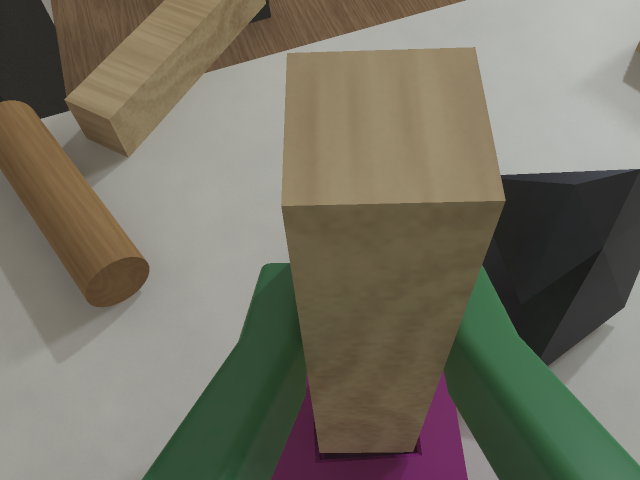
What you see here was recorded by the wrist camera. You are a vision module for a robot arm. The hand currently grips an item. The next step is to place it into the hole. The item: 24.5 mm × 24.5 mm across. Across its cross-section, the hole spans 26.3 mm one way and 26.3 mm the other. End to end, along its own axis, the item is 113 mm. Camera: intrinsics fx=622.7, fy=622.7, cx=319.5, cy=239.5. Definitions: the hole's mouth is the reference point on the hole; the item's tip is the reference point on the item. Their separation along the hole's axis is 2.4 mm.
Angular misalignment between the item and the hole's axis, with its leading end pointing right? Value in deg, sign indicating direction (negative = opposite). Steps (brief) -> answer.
Leading end at (364, 406)
50 mm back along its center line: (369, 332)
If it were straight, that would be at (364, 336)
The difference has a component of 5.9 px right
At about 4.9 px/mm, that's 5.9 / 4.9 = 1.2 mm
Its top leans asin(1.2 / 50) = 1° that way, so its leading end points left
So: -1
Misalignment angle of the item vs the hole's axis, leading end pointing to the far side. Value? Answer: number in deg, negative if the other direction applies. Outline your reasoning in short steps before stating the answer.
Leading end at (364, 406)
50 mm back along its center line: (369, 332)
If it were straight, that would be at (364, 336)
The difference has a component of 4.2 px to the far side
At about 4.57 px/mm, that's 4.2 / 4.57 = 0.9 mm
Its top leans asin(0.9 / 50) = 1° that way, so its leading end points to the near side
So: -1
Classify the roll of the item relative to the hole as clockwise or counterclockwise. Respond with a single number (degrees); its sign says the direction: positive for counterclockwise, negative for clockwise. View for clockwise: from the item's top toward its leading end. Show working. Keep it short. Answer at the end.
Across its leading end, its midline runs from (319, 407) to (409, 405)
Matched to the hole, that would run from (319, 409) to (409, 403)
So it's rolled about 3° clockwise
So: -3
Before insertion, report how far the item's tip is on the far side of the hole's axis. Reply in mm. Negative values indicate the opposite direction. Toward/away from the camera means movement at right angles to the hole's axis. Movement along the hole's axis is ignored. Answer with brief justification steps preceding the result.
Leading end at (364, 406), hole at (363, 406)
Gap along the axis ≈ 2.4 mm
Pushed straight in, it lands at (364, 409)
Its miss has a component of 2.4 px to the near side
Scale that way ≈ 3.6 px/mm
Offset = 2.4 / 3.6 = 0.7 mm
So: -0.7
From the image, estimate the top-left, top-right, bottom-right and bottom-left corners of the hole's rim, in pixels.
(314, 364), (405, 357), (417, 452), (319, 459)
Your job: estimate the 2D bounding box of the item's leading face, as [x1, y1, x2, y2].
[319, 363, 412, 453]
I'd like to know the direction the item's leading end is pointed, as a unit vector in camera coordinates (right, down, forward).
[0.04, 0.53, 0.85]
